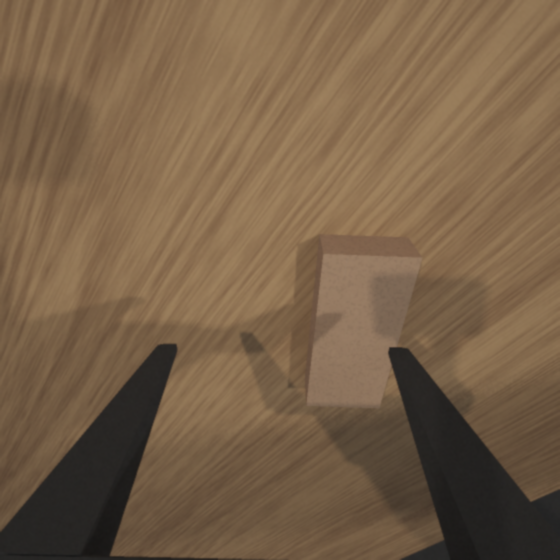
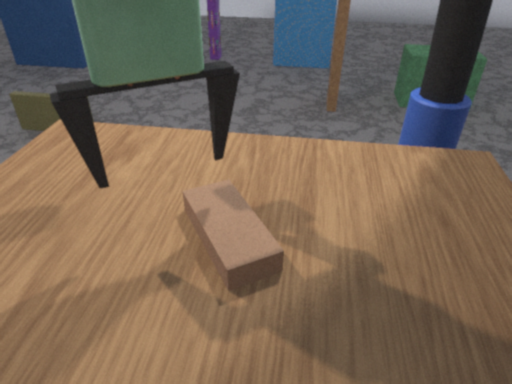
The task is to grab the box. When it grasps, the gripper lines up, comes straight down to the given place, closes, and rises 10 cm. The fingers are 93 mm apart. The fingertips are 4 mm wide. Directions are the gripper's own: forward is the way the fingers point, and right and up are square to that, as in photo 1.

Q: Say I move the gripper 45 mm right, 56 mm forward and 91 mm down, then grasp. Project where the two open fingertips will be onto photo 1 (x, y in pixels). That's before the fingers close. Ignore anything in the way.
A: (280, 387) and (410, 389)

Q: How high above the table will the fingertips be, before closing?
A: 10 mm

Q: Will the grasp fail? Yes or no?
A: No
